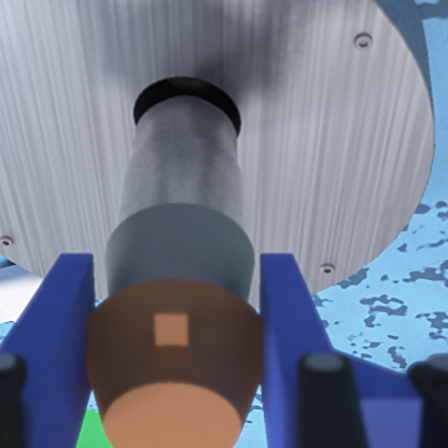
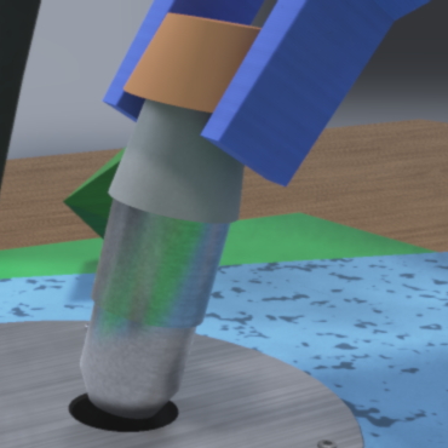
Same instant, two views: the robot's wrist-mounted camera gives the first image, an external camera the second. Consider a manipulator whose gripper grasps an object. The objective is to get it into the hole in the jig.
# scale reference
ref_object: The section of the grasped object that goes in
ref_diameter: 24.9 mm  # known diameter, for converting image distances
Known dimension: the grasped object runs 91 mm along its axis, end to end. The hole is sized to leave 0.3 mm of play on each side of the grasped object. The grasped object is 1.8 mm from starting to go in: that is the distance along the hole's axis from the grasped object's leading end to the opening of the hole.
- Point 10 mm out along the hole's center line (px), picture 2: [124, 372]
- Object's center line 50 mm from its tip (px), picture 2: [171, 208]
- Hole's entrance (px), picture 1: [187, 120]
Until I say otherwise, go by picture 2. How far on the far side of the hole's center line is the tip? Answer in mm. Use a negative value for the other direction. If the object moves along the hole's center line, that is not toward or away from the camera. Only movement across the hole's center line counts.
0
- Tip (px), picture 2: [122, 402]
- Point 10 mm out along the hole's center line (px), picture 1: [181, 147]
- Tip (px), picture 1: [186, 125]
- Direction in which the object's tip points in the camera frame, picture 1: [0.00, -0.61, 0.79]
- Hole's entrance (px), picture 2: [123, 409]
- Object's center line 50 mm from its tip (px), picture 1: [180, 258]
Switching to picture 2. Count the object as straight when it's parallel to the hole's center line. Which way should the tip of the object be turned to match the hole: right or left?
Right
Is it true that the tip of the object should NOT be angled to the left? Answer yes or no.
yes
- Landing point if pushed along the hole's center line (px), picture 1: [187, 120]
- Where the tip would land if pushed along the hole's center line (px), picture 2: [122, 409]
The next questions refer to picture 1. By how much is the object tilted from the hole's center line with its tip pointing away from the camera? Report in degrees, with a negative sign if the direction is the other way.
10
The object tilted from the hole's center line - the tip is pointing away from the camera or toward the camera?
Away
